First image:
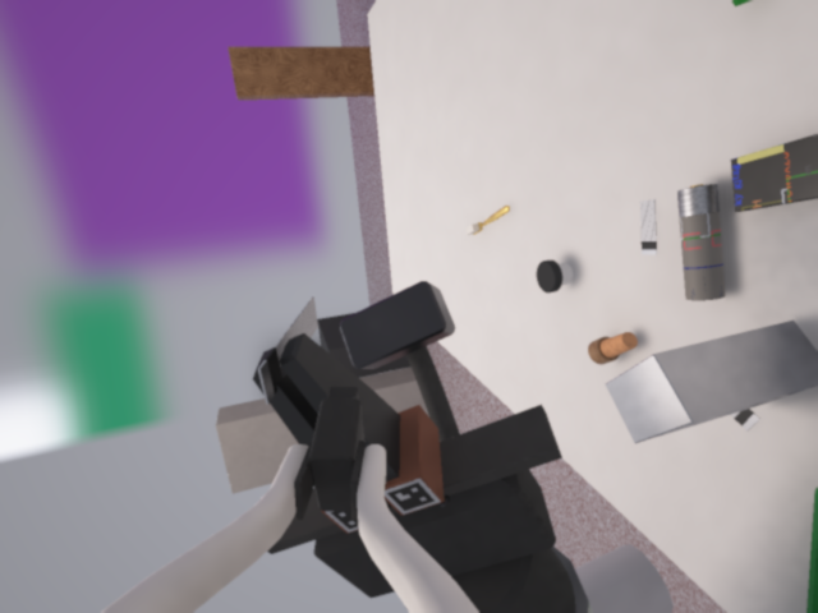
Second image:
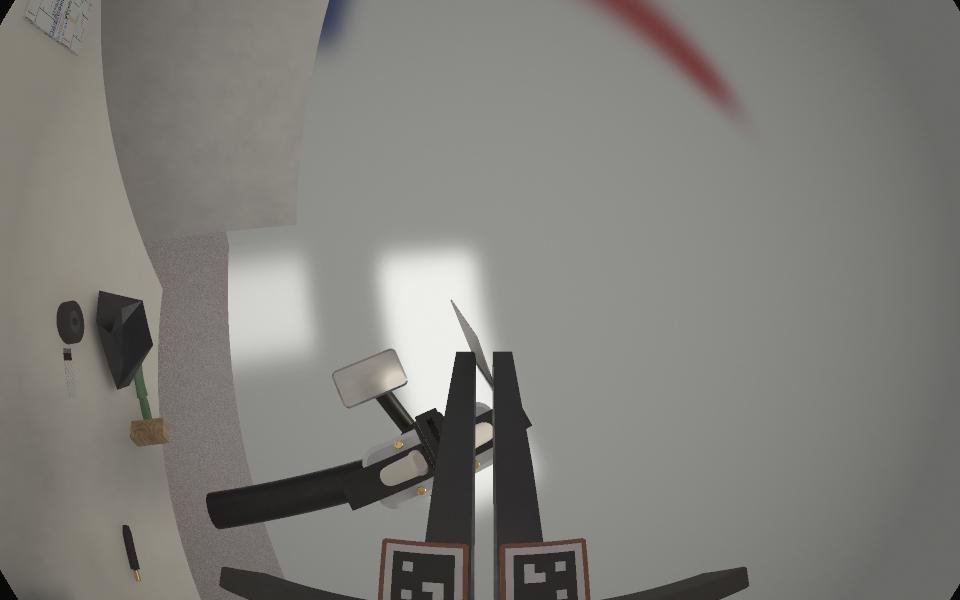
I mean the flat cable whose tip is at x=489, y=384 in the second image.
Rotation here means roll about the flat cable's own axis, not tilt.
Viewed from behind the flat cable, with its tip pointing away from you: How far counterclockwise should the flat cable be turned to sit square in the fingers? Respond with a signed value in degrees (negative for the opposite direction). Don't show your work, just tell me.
-30

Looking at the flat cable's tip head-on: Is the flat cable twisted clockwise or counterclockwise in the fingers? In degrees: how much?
Clockwise, 30°
